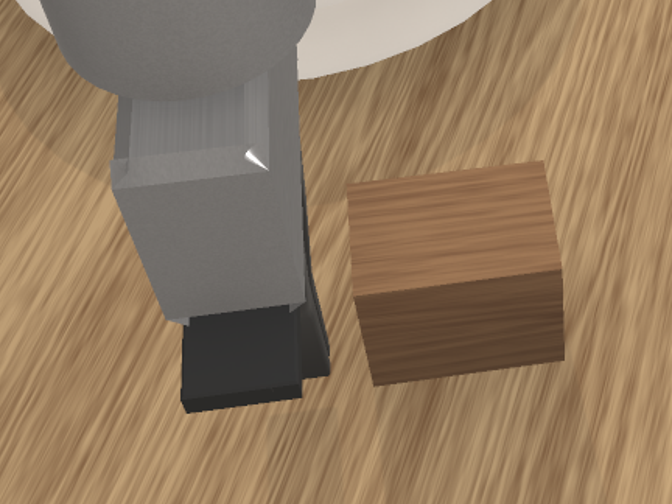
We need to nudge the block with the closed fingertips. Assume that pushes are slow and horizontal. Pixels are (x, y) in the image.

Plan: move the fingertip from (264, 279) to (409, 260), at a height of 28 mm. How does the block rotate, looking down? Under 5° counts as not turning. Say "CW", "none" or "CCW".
none
